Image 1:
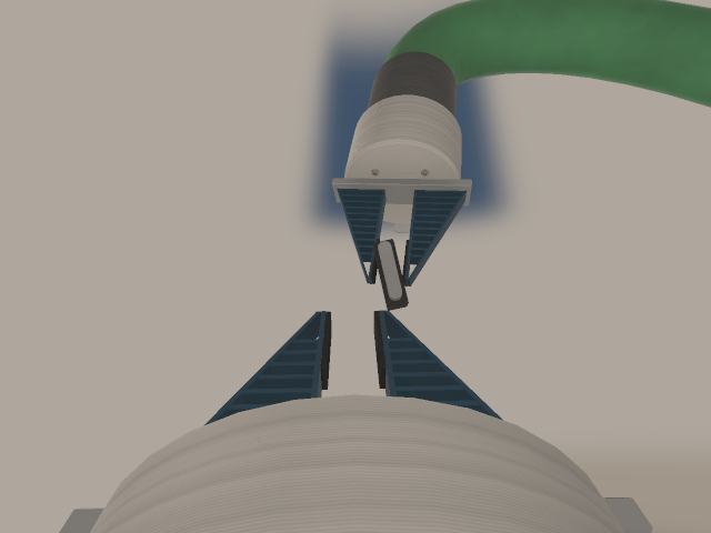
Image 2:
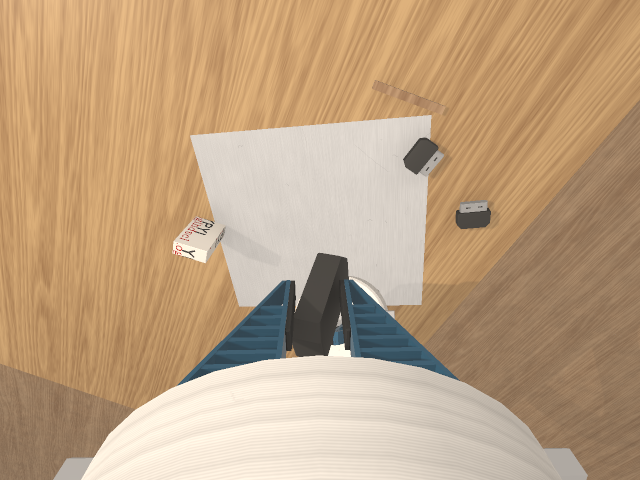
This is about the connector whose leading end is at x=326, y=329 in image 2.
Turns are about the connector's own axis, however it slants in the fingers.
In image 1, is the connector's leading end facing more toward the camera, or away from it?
toward

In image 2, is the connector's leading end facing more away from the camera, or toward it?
away

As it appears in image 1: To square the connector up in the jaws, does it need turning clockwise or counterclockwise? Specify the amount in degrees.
18° clockwise

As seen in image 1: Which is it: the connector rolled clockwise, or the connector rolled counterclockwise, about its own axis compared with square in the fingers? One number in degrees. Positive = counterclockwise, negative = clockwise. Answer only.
18
